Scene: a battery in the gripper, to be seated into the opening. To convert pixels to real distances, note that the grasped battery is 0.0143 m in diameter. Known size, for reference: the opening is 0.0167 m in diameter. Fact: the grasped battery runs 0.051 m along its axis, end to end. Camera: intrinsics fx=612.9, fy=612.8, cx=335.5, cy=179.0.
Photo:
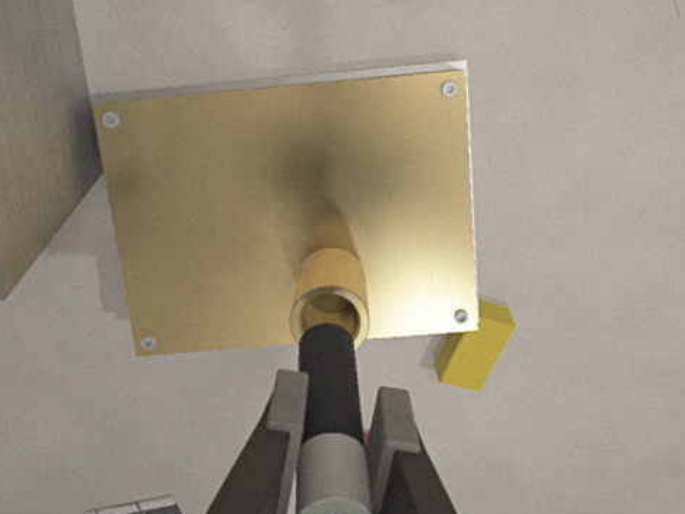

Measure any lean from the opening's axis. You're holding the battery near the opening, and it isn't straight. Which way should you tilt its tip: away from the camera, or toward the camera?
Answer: away

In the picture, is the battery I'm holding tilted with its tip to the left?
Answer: Yes

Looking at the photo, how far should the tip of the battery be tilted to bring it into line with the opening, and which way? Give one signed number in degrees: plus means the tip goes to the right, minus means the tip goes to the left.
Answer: 4°

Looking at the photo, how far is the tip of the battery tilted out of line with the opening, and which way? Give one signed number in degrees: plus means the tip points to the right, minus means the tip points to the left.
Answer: -4°

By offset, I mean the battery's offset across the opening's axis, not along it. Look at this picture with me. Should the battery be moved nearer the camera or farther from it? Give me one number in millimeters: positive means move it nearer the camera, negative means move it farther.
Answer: -3.2 mm

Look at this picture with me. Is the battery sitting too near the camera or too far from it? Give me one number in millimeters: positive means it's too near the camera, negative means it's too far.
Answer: +3.2 mm
